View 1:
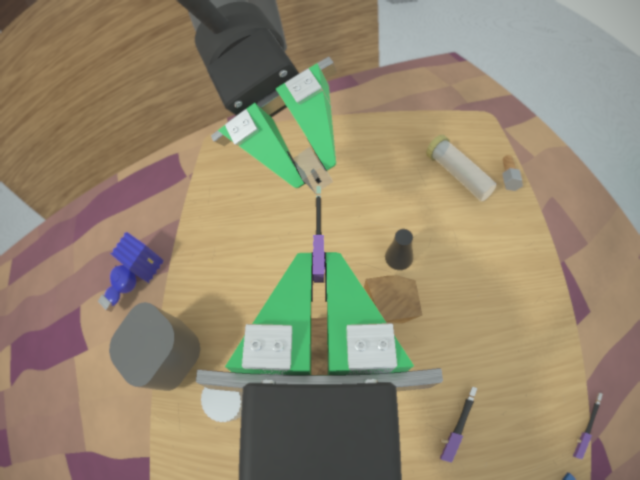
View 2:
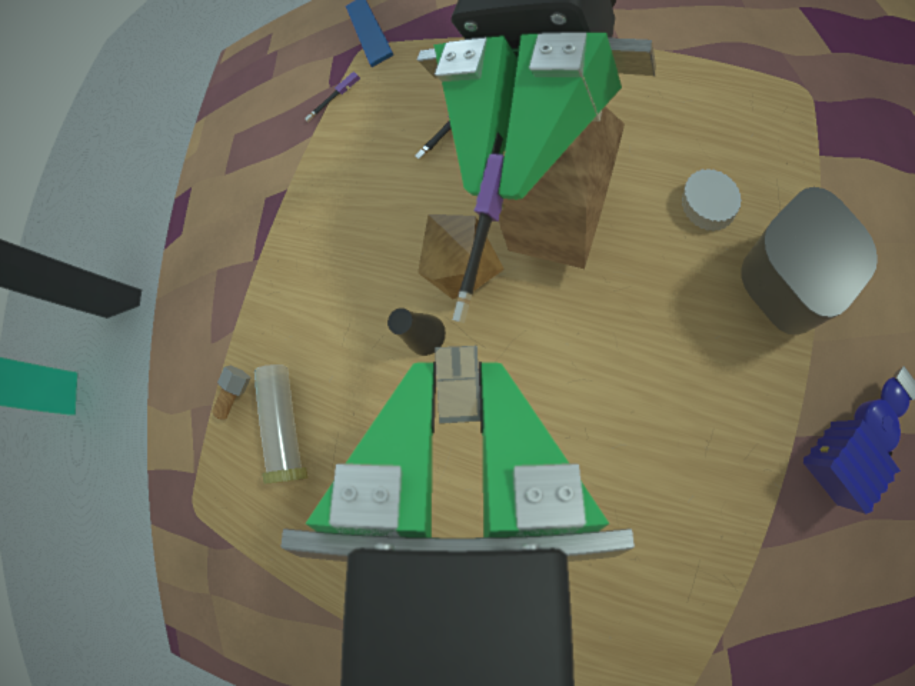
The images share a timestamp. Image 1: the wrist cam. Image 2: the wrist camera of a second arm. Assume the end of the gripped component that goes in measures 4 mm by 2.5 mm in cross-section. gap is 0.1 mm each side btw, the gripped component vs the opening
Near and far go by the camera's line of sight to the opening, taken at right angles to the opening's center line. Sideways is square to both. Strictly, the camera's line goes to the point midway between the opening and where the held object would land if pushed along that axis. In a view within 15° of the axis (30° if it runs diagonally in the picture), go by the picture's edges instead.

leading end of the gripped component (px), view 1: (318, 188)
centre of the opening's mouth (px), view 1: (318, 180)
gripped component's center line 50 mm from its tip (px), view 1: (318, 264)
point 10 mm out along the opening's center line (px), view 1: (323, 190)
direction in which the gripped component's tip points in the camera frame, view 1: [-0.01, -0.81, 0.59]
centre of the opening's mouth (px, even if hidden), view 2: (455, 347)
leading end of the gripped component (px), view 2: (458, 321)
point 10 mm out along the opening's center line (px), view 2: (453, 316)
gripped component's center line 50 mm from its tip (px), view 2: (495, 179)
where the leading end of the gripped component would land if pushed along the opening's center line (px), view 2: (459, 346)
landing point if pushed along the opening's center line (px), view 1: (314, 180)
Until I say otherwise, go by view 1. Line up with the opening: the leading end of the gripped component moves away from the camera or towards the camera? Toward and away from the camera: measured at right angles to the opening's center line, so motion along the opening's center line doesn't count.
away
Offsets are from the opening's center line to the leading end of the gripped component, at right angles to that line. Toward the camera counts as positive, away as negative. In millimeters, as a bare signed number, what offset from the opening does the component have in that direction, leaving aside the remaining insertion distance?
1.9
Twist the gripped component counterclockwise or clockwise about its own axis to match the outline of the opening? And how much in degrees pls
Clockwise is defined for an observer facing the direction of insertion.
Can't tell exactly from this view: somewhere between 22 degrees counterclockwise and 68 degrees counterclockwise. A closer look or another angle would help.
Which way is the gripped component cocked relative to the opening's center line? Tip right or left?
right
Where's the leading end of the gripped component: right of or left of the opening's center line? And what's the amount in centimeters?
left, 0.18 cm
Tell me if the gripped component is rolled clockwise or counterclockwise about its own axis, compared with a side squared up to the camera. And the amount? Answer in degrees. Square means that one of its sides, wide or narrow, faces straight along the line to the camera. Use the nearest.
Hard to tell from this view: probably between 8 degrees clockwise and 38 degrees counterclockwise. A closer look or another angle would help.
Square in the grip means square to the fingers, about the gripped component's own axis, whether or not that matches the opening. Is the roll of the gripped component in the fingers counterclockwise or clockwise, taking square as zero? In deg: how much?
Hard to tell from this view: somewhere between 38 degrees clockwise and 8 degrees counterclockwise. A closer look or another angle would help.
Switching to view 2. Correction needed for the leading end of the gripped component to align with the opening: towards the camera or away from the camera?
away
